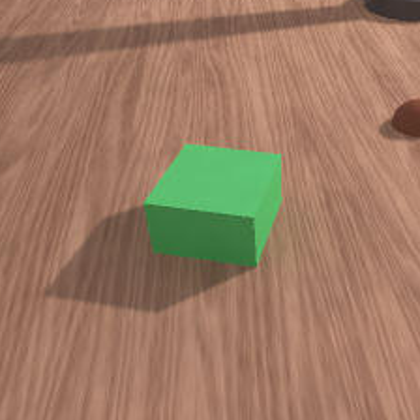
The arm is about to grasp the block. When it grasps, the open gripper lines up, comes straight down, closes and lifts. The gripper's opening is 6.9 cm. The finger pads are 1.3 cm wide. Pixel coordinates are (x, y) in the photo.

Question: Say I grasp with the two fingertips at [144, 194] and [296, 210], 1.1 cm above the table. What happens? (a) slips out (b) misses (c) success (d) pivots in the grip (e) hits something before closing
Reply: c
